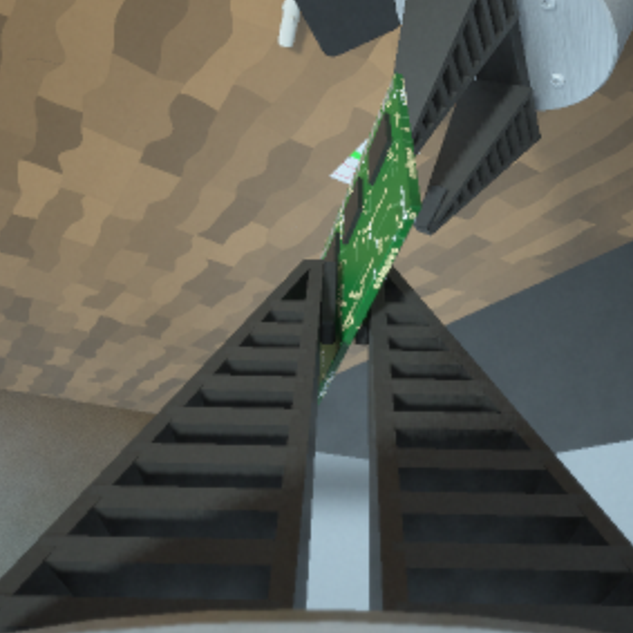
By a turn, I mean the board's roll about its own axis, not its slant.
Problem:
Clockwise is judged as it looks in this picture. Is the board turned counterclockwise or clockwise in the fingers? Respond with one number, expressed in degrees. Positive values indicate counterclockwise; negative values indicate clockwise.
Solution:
-17
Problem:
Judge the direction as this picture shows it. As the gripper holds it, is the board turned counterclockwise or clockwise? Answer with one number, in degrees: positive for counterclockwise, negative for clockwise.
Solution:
-17
